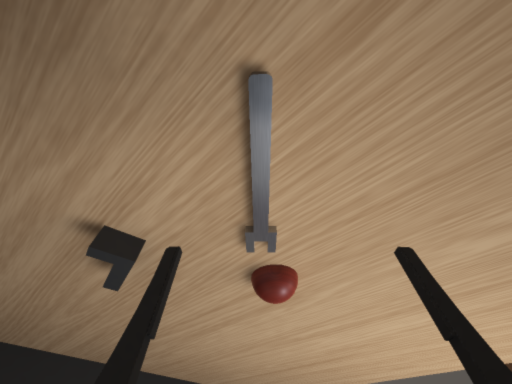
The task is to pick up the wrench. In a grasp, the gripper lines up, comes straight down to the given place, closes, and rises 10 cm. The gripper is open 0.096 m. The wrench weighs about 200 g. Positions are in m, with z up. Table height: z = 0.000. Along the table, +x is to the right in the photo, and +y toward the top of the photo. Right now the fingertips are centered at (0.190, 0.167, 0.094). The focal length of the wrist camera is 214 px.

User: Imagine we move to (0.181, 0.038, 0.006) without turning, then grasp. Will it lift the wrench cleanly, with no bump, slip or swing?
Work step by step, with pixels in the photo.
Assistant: Open fingertips: (219, 254) and (303, 254)
Their height above the table: 0.006 m
Way in: clear.
Between the pads: nothing. They close 0.005 m to the side of it.
Answer: No
